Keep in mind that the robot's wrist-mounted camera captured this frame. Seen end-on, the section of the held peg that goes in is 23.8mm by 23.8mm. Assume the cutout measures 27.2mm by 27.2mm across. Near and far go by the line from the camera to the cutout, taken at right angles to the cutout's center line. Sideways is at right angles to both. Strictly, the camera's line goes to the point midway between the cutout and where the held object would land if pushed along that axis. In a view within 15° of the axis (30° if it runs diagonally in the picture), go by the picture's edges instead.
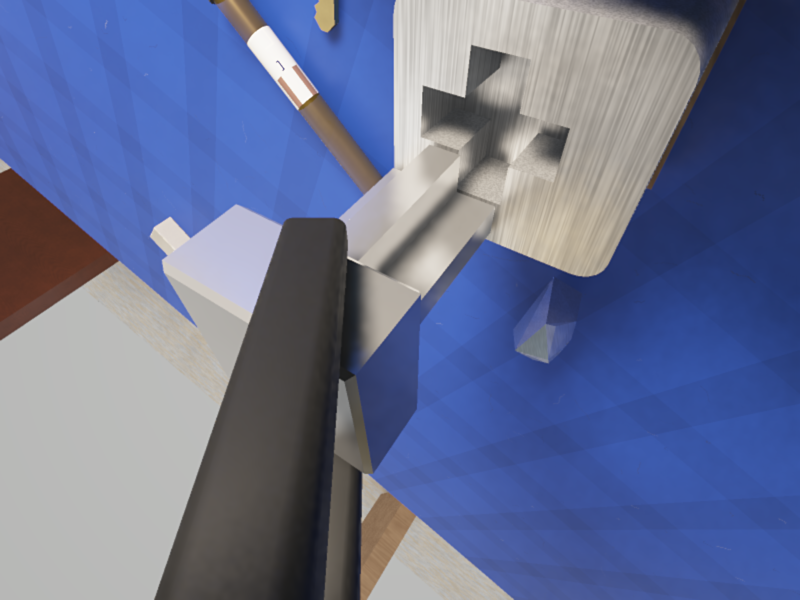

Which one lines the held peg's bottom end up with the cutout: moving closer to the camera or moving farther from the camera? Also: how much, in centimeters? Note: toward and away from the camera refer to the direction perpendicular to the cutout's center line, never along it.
closer, 1.86 cm
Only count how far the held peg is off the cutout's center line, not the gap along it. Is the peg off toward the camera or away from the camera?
away from the camera
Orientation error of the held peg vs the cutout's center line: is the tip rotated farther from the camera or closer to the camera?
closer
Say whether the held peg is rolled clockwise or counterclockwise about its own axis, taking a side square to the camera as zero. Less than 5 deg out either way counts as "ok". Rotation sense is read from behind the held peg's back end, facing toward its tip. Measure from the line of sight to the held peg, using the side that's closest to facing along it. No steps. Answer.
counterclockwise
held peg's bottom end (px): (441, 199)
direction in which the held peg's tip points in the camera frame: [0.55, -0.65, 0.52]
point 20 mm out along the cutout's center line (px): (429, 190)
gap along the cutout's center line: 0.06 cm
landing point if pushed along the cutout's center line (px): (442, 198)
